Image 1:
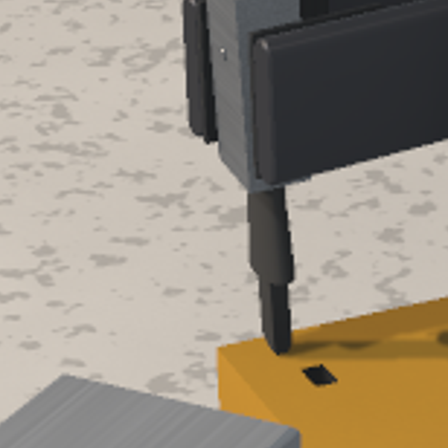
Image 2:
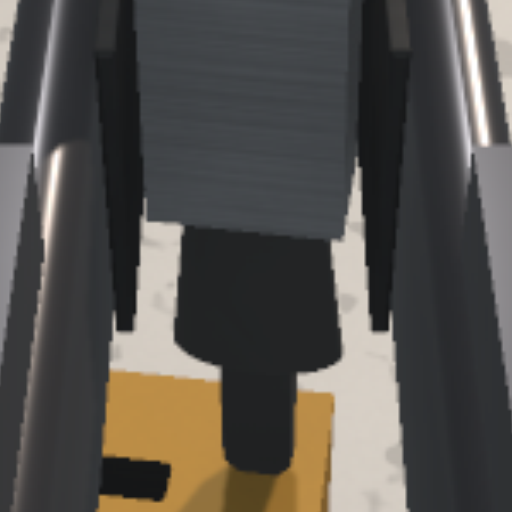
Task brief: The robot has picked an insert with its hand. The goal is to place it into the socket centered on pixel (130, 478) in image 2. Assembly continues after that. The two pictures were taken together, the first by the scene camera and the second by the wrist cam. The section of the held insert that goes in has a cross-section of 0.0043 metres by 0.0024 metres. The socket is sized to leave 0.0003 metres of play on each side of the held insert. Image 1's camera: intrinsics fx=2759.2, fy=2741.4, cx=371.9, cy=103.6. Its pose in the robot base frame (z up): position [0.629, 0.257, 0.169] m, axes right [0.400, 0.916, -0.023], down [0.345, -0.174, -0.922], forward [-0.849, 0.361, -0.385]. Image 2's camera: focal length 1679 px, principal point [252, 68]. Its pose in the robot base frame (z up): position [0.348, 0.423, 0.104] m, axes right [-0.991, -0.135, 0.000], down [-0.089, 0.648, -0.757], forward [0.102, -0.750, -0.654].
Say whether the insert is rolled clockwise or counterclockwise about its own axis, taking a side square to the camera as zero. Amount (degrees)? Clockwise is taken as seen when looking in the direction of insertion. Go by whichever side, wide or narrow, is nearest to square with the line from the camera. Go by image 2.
10.0° clockwise

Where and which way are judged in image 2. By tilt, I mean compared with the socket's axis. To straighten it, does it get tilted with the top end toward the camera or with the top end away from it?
Top toward

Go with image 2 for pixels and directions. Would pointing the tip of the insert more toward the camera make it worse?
Yes

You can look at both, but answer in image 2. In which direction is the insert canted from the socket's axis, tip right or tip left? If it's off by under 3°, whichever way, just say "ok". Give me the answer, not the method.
ok

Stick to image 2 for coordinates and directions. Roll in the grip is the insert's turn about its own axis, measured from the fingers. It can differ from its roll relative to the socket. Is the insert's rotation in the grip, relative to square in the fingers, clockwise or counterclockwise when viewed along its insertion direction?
Clockwise

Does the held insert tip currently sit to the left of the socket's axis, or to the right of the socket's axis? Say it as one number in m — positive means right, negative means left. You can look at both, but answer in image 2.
0.008

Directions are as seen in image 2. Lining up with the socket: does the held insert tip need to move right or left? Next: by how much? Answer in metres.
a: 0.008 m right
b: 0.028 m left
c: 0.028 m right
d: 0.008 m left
d

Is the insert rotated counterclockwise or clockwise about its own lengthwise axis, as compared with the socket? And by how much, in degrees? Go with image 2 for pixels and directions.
1.6° clockwise
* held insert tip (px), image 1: [278, 349]
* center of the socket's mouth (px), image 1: [319, 375]
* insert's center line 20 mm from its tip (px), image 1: [267, 199]
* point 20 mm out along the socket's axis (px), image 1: [314, 221]
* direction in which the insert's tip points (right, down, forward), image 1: [0.05, 0.91, 0.42]
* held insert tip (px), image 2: [260, 464]
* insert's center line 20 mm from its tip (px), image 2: [255, 236]
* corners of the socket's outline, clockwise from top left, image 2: [97, 454], [172, 463], [164, 502], [87, 493]
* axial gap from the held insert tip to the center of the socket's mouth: 0.000 m
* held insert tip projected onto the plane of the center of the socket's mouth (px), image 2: [259, 466]
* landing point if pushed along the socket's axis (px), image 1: [278, 350]

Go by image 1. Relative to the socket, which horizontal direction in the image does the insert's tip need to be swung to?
Left

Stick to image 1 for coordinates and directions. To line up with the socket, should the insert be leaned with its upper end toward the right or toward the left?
Its upper end should be leaned toward the right.
